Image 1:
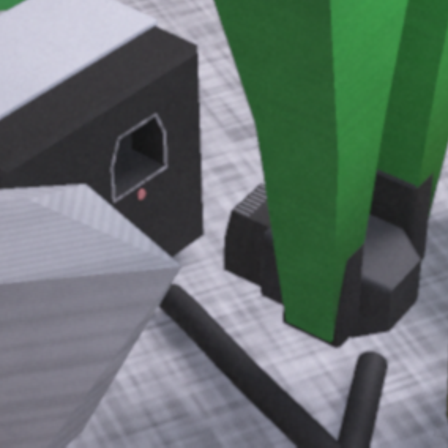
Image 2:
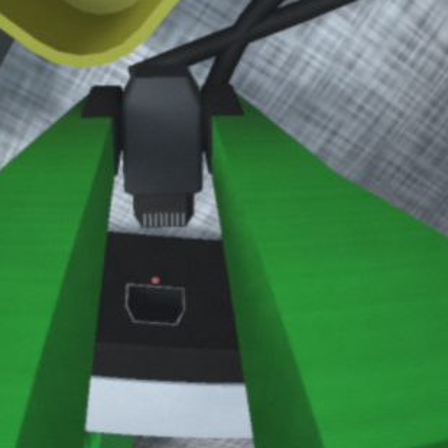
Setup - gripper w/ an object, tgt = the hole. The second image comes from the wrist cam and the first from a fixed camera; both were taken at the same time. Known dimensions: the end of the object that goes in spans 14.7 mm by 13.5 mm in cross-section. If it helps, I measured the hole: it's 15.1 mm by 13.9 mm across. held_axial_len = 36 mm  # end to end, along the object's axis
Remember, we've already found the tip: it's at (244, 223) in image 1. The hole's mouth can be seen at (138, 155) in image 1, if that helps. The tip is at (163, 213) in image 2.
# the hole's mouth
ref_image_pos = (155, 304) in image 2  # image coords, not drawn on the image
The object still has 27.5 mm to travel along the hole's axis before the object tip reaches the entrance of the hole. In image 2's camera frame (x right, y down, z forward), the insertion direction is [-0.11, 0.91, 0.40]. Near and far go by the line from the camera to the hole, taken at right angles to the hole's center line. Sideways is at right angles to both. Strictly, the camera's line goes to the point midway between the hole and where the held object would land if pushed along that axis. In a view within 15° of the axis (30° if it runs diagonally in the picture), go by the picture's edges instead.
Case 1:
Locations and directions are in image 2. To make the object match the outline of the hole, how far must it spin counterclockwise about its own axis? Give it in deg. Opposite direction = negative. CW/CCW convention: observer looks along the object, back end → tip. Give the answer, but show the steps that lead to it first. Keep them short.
Across its tip, its midline runs from (133, 213) to (193, 212)
Matched to the hole, that would run from (133, 213) to (193, 212)
So it's rolled about 0°
Answer: 0

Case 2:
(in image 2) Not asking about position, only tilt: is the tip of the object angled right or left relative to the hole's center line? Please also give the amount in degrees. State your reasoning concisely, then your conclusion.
Tip at (163, 213)
30 mm back along its center line: (161, 96)
If it were straight, that would be at (178, 100)
The difference has a component of 16.8 px left
At about 4.51 px/mm, that's 16.8 / 4.51 = 3.7 mm
Its back end leans asin(3.7 / 30) = 7° that way, so its tip points right
Answer: Right, 7 degrees

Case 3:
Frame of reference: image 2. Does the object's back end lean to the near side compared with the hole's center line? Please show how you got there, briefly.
Tip at (163, 213)
30 mm back along its center line: (161, 96)
If it were straight, that would be at (178, 100)
The difference has a component of 2.3 px to the far side
At about 1.67 px/mm, that's 2.3 / 1.67 = 1.4 mm
Its back end leans asin(1.4 / 30) = 3° that way, so its tip points to the near side
Answer: No

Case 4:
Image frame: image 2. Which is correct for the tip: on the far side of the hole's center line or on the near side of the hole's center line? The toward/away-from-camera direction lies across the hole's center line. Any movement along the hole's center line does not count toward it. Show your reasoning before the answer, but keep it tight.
Image 2: tip at (163, 213), hole at (155, 304)
Image 1: tip at (244, 223), hole at (138, 155)
Let g be the gap along the axis, d the offset away from image 2's camera, and s the offset to the right in image 2
s ≈ -0.9 mm
In image 2 it looks 22.5 mm out along the axis: 0.72 g + 0.69 d = 22.5
In image 1 it looks 2.4 mm across the axis (down is positive): 0.76 d + 0.65 s = 2.4
Solving: g = 27.5 mm, d = 3.9 mm
Answer: Far side
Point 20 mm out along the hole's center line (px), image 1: (213, 193)
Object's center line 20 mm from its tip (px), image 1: (331, 262)
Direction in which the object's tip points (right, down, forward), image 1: [-0.81, -0.32, 0.49]
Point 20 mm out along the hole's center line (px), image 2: (163, 246)
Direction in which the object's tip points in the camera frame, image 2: [0.01, 0.94, 0.35]
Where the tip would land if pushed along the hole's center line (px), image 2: (153, 294)
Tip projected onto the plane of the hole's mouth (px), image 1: (141, 169)

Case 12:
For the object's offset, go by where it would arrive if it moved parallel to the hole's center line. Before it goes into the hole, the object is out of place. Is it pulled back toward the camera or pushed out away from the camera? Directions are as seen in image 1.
Pushed out

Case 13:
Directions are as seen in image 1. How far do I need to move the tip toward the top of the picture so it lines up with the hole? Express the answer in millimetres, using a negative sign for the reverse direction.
2.4

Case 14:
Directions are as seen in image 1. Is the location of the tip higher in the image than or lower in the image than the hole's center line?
Lower
